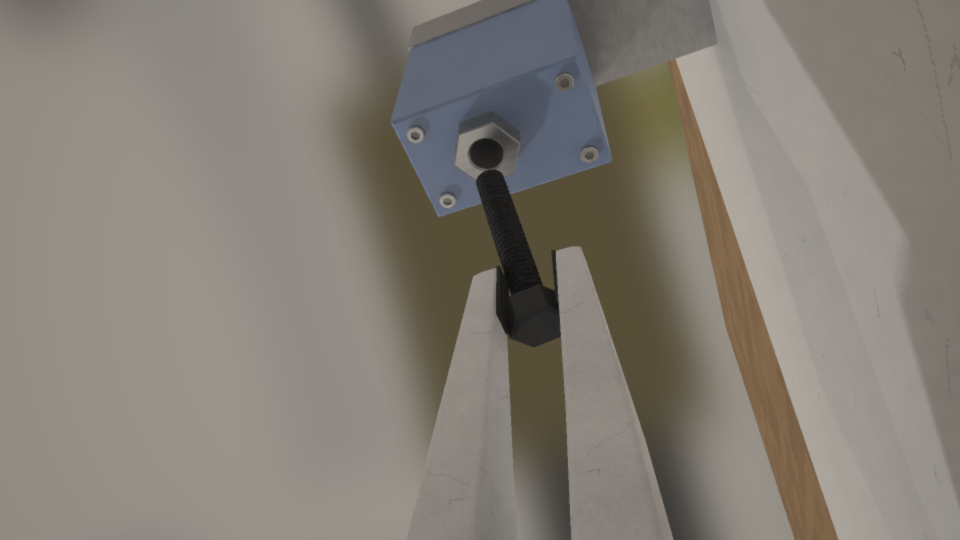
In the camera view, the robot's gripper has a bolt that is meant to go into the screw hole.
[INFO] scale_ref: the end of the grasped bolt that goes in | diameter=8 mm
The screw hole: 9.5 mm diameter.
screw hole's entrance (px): (486, 154)
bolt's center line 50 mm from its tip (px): (537, 320)
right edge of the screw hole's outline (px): (503, 155)
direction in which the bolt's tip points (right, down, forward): [-0.21, -0.71, 0.67]
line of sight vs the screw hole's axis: 28 degrees
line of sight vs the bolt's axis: 42 degrees
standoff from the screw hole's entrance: 9.3 mm
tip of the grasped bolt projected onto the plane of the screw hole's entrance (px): (490, 163)
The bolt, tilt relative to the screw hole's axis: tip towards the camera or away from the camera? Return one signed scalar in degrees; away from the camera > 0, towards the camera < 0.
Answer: -9
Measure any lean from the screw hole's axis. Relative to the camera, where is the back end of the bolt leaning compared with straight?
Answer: Away from the camera
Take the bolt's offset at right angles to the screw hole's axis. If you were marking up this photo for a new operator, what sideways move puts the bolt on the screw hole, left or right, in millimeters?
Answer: Left, 1.1 mm
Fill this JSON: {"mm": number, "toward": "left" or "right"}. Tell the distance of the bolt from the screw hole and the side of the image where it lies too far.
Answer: {"mm": 1.1, "toward": "right"}
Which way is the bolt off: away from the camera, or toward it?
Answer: away
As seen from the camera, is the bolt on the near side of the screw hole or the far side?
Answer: far
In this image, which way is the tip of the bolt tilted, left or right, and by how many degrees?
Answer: Left, 14 degrees
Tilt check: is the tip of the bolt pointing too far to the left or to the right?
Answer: left
